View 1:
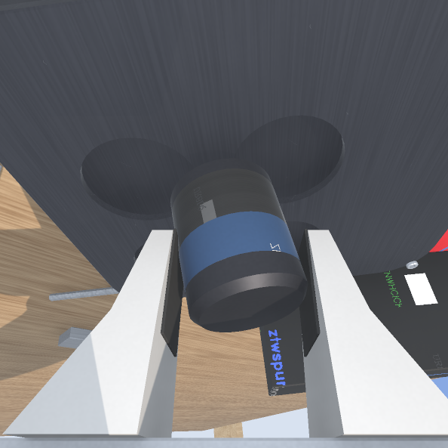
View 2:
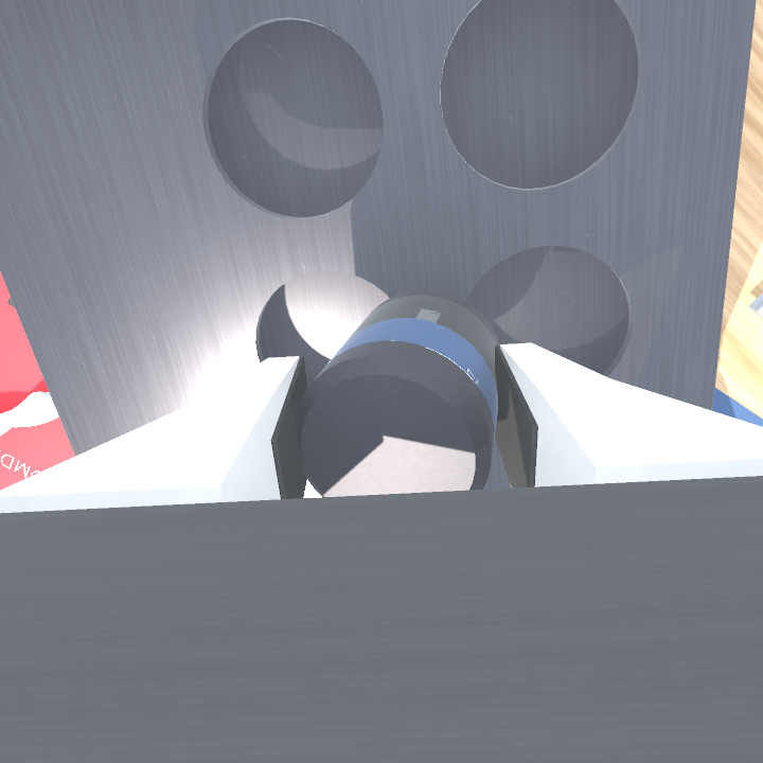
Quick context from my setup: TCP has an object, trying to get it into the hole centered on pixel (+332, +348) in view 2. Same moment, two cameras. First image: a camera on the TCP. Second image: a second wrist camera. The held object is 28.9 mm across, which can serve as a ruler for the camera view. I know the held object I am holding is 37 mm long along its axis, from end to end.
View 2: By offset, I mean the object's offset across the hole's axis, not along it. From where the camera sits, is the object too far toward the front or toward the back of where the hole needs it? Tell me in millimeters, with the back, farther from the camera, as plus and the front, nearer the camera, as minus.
-7.6 mm
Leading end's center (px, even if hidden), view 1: x=220, y=193
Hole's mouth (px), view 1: x=287, y=165
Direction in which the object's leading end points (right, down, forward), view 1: [-0.22, -0.85, 0.47]
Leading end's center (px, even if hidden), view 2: x=427, y=359
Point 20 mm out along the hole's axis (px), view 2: x=311, y=388
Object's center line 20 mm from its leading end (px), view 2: x=408, y=403
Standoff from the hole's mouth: 8.3 mm
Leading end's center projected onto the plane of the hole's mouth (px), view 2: x=429, y=344
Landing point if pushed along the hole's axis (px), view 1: x=218, y=172
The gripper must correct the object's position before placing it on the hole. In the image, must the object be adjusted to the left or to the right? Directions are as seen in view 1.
To the right
